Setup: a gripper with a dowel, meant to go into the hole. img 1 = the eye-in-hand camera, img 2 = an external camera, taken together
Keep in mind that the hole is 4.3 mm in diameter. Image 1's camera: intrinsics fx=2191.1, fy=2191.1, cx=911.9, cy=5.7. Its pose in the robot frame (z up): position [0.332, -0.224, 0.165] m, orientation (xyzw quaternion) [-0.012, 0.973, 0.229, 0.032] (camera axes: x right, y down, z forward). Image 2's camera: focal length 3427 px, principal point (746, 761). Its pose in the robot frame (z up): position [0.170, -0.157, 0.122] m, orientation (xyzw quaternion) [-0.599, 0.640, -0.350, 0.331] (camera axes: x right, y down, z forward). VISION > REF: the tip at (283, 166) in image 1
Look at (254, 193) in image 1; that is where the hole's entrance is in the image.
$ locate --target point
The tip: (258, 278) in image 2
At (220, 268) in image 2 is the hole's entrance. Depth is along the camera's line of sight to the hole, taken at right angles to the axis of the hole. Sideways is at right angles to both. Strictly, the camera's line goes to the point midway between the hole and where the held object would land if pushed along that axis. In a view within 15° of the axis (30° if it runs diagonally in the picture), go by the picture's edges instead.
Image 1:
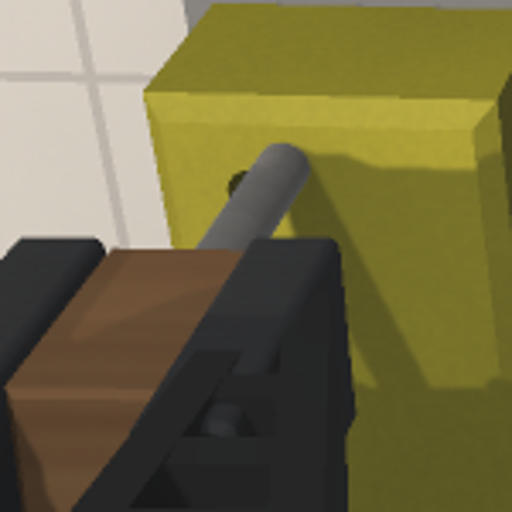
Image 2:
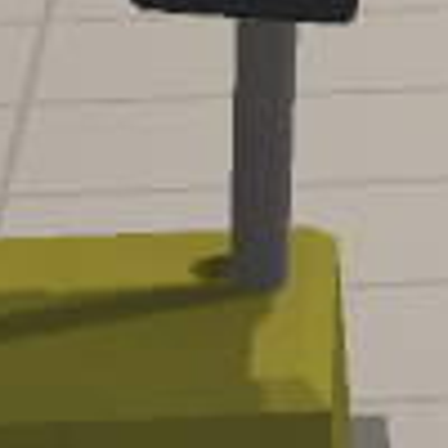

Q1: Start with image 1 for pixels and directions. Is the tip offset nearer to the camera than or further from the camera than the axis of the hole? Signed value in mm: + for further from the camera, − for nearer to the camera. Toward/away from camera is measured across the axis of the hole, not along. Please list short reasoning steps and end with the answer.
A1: Image 1: tip at (283, 166), hole at (254, 193)
Image 2: tip at (258, 278), hole at (220, 268)
Let g be the gap along the axis, d the offset away from image 1's camera, and s the offset to the right in image 1
s ≈ 0.7 mm
In image 1 it looks -2.9 mm out along the axis: 0.6 g + 0.8 d = -2.9
In image 2 it looks -0.9 mm out along the axis: 0.91 g + 0.26 d - 0.31 s = -0.9
Solving: g = 0.4 mm, d = -3.9 mm
So: -3.9
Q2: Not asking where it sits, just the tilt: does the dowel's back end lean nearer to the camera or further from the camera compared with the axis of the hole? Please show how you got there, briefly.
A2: If it were straight, the dowel would be seen about 36° from end-on
It's seen about 29° from end-on
Its back end leans 36 - 29 = 7° nearer to the camera, so its tip points further from the camera
So: Nearer
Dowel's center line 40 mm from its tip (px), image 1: (104, 439)
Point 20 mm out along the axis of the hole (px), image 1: (158, 342)
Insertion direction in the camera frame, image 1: [0.07, -0.44, 0.89]
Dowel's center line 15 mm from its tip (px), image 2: (264, 78)
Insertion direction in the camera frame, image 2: [0.01, 0.84, 0.54]
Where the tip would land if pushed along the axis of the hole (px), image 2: (258, 283)
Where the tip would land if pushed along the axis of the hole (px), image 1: (285, 163)
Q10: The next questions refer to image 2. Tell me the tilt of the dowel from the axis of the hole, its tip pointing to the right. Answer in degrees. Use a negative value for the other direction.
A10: -6
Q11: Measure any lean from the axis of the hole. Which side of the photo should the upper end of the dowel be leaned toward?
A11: The left.
